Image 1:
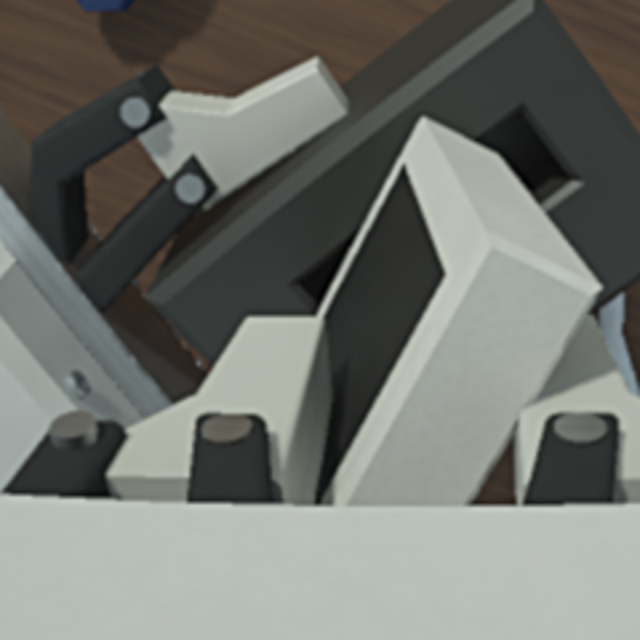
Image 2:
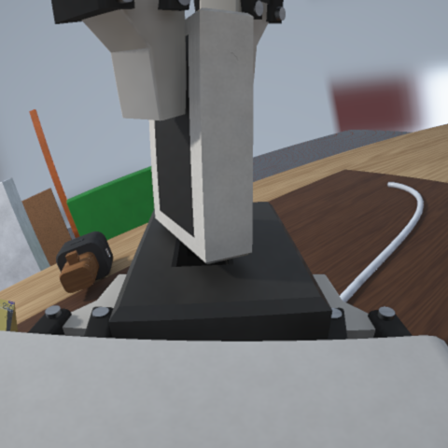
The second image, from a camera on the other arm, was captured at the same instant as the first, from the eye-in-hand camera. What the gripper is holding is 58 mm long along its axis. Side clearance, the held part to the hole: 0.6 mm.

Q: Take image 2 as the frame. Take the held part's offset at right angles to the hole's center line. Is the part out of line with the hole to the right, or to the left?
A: left

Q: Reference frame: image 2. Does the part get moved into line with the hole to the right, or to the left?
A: right

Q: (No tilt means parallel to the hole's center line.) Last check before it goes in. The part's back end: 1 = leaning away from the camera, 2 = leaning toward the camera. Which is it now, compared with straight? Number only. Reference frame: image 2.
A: 1

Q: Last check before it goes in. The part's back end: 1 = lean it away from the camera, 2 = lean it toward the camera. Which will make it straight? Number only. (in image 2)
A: 2

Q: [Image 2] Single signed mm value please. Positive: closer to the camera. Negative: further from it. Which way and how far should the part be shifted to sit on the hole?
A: -7

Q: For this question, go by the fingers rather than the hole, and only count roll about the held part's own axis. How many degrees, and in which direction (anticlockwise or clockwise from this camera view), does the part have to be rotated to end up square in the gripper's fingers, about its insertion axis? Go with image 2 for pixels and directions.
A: 29.5°, anticlockwise

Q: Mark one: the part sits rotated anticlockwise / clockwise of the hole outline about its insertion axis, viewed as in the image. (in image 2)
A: anticlockwise

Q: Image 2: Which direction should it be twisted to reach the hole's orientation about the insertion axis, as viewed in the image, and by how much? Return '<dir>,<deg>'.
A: clockwise,23.9

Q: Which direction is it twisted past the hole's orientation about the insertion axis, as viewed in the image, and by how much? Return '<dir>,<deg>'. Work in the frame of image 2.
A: counterclockwise,23.9
